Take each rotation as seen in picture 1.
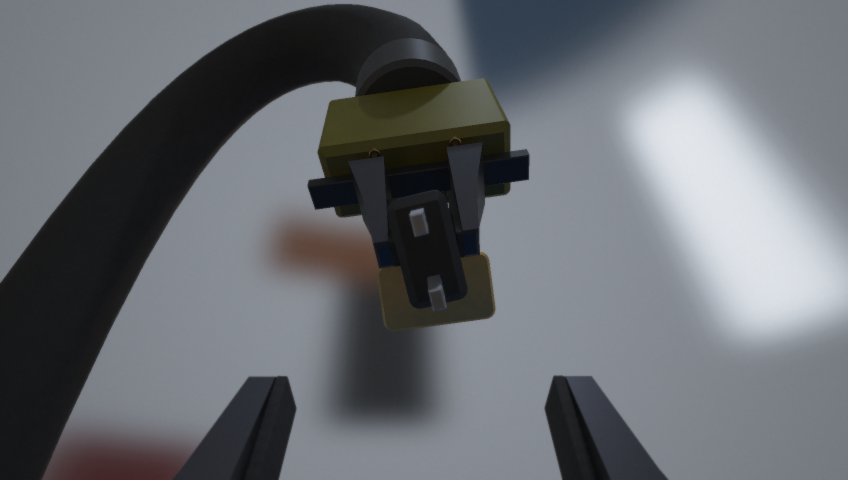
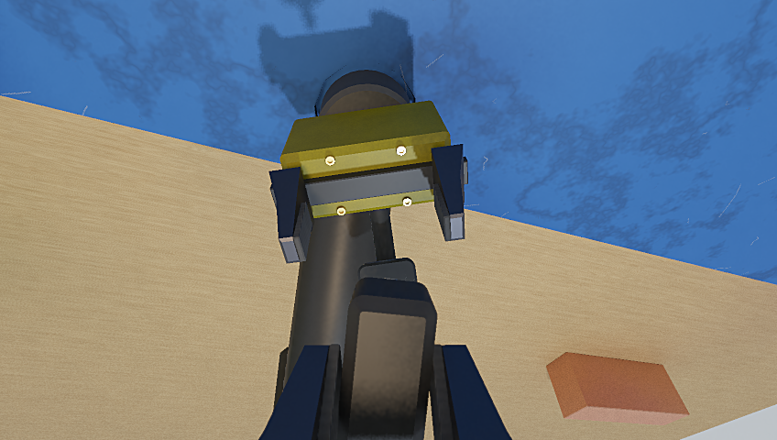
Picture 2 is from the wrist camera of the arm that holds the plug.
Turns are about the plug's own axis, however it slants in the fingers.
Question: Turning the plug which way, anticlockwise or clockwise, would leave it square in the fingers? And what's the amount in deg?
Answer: Clockwise, 6°
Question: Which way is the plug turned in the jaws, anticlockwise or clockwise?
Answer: Anticlockwise
